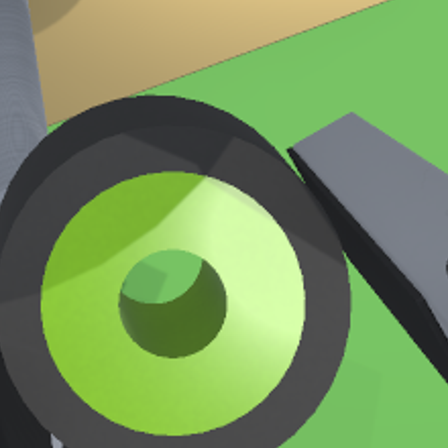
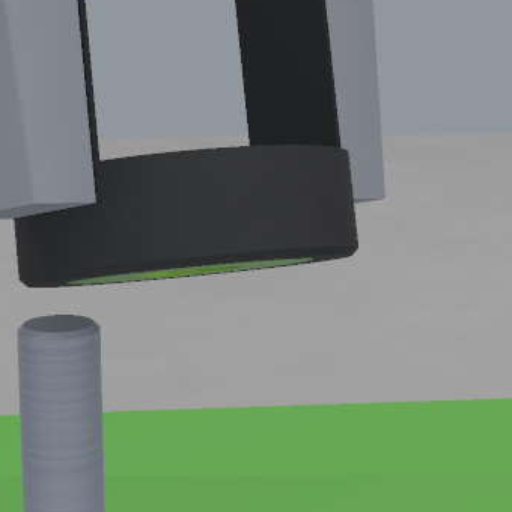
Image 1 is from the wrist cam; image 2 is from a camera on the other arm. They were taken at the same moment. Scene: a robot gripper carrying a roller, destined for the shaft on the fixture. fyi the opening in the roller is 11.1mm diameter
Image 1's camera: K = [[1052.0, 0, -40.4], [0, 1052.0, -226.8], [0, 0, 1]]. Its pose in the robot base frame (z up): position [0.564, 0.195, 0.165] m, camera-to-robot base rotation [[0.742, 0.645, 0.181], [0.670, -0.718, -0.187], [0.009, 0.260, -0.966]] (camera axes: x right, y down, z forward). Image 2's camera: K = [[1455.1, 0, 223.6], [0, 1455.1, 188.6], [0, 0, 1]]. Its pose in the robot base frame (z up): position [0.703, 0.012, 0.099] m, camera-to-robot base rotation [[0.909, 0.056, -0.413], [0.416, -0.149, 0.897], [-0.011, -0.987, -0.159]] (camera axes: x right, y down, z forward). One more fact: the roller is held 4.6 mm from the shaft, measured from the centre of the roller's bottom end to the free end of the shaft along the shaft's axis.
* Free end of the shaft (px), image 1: (23,221)
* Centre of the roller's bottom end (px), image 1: (153,254)
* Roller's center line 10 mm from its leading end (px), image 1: (171,299)
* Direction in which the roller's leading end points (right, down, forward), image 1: [0.00, 0.00, 1.00]
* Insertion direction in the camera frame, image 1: [-0.01, -0.26, 0.97]
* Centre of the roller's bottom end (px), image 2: (190,271)
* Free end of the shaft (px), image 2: (58,323)
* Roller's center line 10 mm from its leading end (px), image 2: (181,179)
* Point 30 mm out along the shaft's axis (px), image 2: (50,37)
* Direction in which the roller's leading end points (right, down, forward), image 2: [0.10, 0.99, -0.09]
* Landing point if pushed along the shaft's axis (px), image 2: (191,313)
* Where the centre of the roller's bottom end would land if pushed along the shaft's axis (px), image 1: (145,226)
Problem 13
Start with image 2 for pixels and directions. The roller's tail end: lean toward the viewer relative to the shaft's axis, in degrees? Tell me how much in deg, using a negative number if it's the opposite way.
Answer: -14
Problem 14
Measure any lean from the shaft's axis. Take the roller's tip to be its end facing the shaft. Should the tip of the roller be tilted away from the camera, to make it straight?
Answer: Yes
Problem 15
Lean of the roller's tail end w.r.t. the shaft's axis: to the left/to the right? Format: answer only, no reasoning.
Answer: Left
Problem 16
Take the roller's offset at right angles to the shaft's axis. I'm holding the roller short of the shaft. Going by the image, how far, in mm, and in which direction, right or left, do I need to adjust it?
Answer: 14 mm, left
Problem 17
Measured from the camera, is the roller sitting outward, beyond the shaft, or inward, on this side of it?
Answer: Outward
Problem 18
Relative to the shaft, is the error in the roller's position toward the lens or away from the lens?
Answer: Away from the lens
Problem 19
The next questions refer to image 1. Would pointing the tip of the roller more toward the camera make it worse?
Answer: No
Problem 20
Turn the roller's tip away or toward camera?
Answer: toward
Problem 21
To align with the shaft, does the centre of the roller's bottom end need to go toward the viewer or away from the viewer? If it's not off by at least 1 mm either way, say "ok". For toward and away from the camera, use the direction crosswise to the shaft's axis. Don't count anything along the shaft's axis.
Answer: Toward
